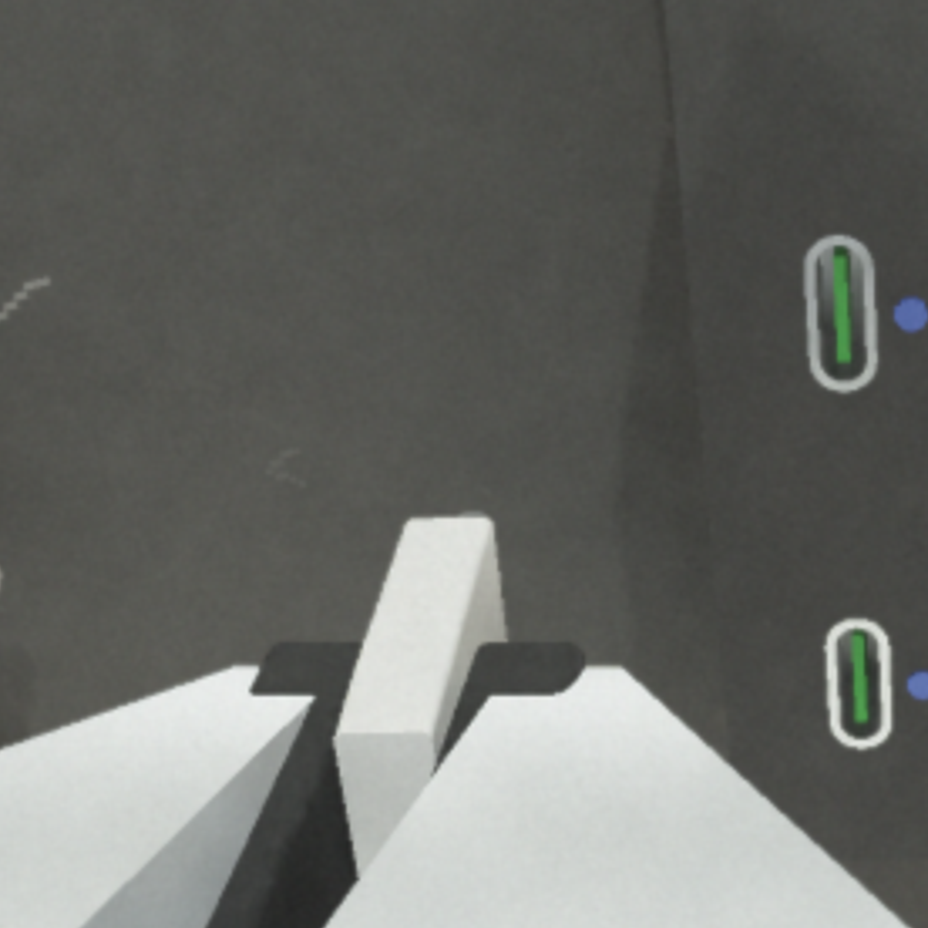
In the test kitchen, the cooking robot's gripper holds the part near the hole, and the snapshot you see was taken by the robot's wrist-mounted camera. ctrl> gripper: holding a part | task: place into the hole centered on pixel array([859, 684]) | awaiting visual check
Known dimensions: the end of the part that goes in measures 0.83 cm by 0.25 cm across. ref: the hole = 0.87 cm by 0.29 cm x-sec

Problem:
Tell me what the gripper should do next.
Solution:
Swing the part's rear end 2° left, pivoting on its tip. Shift the part 2.56 cm right and 0.43 cm away from the camera. Then push it straight in.
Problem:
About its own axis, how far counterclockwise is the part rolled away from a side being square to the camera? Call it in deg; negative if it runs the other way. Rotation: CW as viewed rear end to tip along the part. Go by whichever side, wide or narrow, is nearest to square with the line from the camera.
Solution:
+20
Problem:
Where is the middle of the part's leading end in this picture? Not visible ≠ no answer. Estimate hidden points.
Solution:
(480, 566)
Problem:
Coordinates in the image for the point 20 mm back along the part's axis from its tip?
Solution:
(431, 742)
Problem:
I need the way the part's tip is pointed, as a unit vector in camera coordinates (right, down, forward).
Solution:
[-0.03, -0.55, 0.83]
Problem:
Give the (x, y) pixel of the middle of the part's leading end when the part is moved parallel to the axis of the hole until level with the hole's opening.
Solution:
(487, 549)
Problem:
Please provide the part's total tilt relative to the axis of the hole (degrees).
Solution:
3°
